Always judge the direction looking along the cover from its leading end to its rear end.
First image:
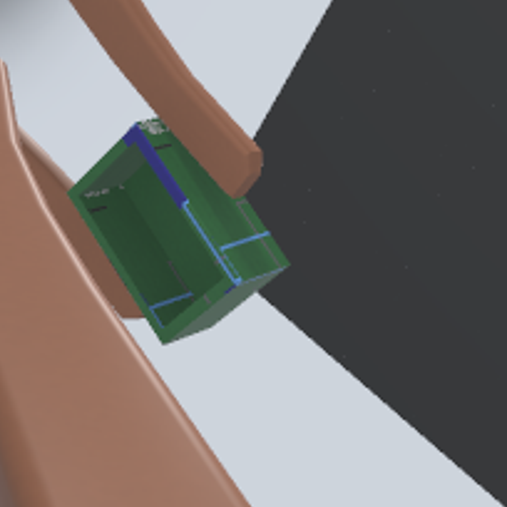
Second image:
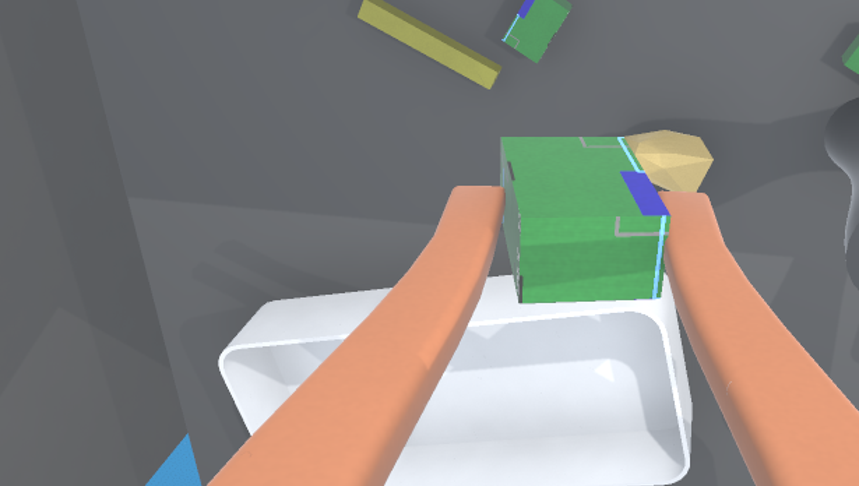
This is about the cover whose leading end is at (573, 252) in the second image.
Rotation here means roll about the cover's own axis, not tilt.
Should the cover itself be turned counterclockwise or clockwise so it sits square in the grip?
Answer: Counterclockwise
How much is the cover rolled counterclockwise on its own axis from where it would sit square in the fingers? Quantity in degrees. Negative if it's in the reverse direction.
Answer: -10
